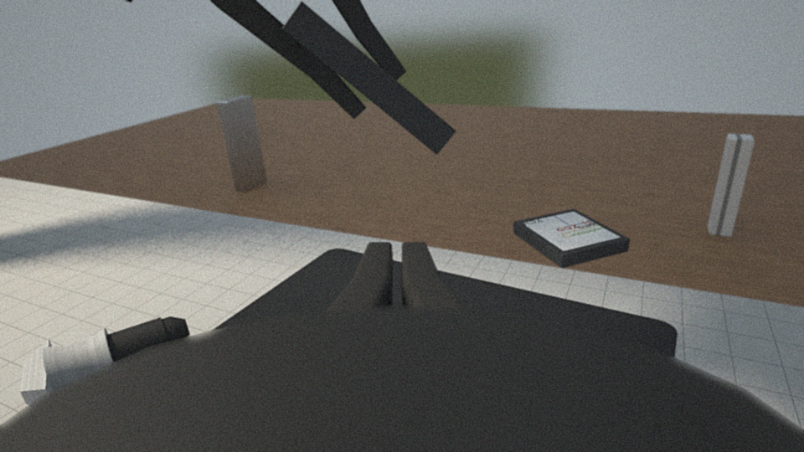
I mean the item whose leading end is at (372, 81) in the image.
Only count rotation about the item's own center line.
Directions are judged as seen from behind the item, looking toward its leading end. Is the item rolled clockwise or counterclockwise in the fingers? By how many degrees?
10.0° clockwise

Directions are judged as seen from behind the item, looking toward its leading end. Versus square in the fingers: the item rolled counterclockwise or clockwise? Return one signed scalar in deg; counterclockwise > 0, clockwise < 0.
-10.0

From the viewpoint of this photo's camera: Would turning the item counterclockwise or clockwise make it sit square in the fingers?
clockwise
